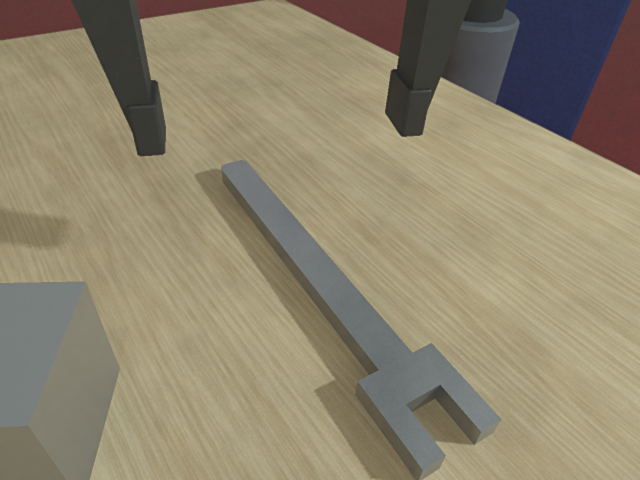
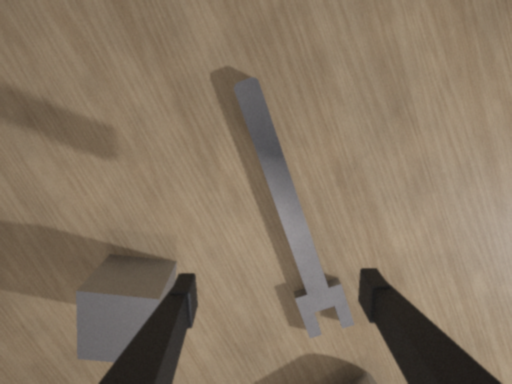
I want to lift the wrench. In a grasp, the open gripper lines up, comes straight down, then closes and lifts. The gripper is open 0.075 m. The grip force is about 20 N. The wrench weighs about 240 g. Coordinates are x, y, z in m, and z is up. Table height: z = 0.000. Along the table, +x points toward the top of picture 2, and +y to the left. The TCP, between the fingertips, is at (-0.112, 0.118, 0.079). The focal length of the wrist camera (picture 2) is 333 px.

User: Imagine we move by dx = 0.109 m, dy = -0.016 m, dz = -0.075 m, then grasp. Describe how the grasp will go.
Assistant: The fingers miss it, and close on air.

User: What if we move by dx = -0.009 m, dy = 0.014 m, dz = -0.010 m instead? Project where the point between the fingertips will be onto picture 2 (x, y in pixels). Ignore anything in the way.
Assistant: (248, 292)

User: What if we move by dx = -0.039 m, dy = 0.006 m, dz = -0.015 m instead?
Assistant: (263, 336)

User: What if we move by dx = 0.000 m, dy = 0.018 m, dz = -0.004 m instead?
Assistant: (238, 283)

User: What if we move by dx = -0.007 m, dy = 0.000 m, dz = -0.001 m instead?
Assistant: (277, 299)
